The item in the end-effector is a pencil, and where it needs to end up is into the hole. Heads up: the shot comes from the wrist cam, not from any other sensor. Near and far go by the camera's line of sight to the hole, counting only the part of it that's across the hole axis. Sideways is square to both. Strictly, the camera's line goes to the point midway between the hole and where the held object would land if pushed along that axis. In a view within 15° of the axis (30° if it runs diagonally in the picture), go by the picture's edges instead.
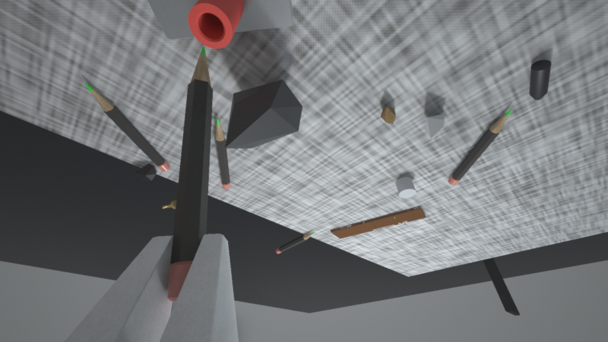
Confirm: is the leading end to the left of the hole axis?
No
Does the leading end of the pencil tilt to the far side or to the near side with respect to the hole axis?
Near side
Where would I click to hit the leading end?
(203, 47)
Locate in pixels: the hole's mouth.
(210, 27)
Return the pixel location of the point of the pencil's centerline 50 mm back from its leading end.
(197, 131)
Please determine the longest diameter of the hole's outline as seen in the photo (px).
30 px
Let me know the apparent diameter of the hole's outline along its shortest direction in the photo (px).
22 px
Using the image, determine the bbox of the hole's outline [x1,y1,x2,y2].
[197, 13, 223, 40]
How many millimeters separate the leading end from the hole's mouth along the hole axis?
22.5 mm
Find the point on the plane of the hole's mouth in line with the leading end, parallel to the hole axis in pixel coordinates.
(214, 29)
